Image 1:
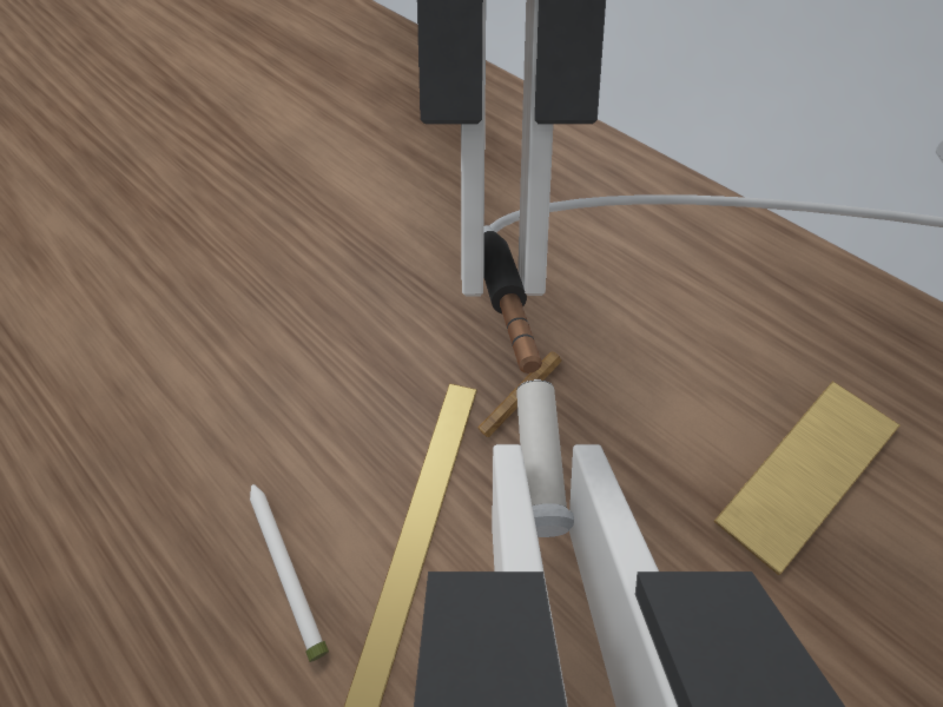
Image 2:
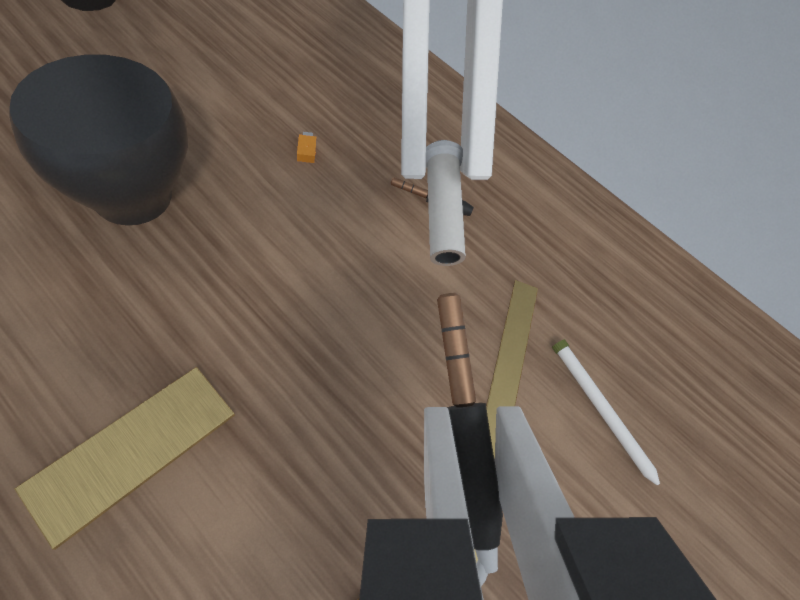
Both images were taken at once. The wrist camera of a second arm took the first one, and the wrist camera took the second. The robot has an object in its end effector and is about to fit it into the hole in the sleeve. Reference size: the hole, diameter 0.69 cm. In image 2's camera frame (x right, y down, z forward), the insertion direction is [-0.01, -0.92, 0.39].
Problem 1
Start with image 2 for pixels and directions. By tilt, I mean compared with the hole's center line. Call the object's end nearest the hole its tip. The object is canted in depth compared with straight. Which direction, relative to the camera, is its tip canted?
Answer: Toward the camera

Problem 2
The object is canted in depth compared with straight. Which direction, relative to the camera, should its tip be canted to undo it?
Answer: Away from the camera

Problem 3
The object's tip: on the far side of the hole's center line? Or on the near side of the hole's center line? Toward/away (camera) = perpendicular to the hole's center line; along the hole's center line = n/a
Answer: Far side

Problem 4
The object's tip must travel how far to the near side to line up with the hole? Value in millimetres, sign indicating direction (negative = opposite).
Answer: 4.0

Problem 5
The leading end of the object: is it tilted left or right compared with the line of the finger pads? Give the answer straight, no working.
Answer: Left
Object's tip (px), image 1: (531, 367)
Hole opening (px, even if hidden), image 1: (535, 389)
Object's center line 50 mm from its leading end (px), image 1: (497, 263)
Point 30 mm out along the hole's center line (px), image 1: (527, 295)
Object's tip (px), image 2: (448, 294)
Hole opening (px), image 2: (447, 257)
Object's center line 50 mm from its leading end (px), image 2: (476, 483)
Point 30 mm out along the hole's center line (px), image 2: (452, 365)
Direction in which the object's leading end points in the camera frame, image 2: [-0.14, -0.98, 0.12]
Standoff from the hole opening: 9.0 mm
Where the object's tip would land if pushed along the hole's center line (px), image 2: (446, 264)
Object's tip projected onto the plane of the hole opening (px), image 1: (533, 396)

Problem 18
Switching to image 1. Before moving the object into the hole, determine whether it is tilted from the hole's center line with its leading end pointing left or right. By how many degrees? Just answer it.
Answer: Right, 10°

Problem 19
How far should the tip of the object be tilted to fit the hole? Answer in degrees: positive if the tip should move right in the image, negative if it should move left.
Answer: -10°
